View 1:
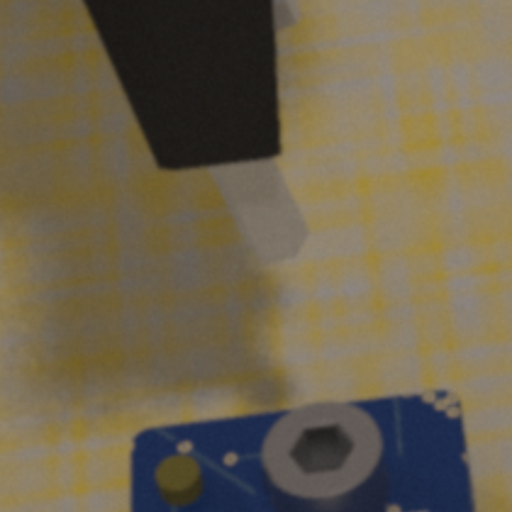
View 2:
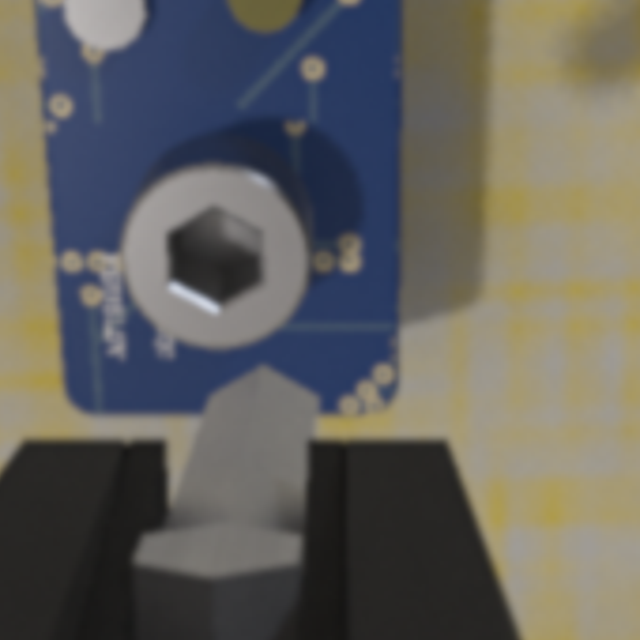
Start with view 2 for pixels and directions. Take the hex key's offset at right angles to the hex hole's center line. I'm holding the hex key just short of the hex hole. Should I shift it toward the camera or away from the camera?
I should shift it away from the camera.
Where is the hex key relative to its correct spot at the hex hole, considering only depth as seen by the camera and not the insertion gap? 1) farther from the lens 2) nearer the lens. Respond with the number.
2
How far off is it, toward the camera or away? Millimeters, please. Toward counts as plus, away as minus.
+1 mm
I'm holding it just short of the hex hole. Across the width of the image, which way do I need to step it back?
To the left.
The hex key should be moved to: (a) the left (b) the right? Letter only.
a
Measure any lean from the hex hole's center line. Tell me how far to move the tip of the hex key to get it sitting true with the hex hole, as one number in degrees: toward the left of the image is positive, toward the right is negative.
2°
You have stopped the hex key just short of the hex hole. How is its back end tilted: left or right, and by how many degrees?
Left, 2°
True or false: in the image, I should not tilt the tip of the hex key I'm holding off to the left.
False
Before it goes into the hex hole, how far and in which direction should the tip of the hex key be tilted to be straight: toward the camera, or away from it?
10° toward the camera
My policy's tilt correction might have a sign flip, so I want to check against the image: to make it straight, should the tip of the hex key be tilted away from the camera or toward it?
The tip should be tilted toward the camera.
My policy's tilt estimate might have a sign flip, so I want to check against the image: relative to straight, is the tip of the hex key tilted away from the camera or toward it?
The tip is tilted away from the camera.
